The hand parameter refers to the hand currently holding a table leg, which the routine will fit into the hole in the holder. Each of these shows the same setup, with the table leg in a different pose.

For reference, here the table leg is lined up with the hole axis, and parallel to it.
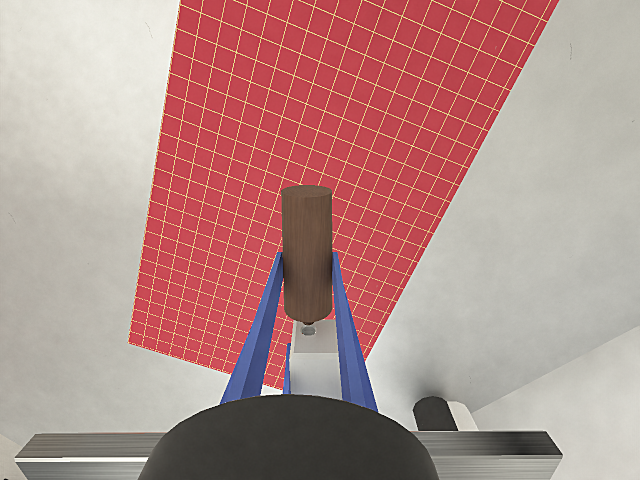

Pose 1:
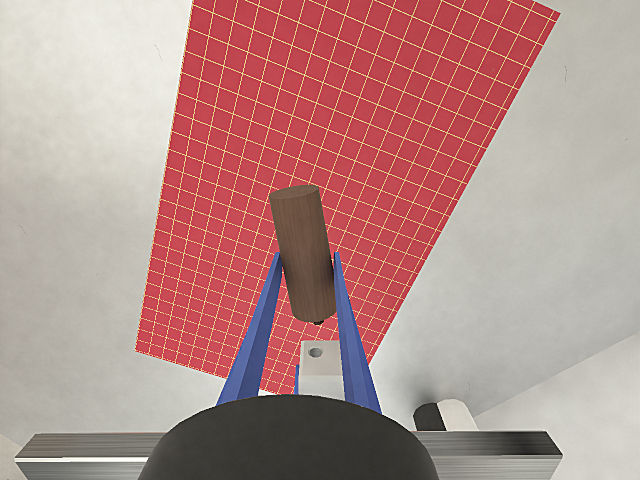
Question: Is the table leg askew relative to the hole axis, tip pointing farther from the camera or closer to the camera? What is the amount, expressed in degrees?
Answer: 0°
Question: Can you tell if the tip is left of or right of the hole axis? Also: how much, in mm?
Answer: 1.7 mm right
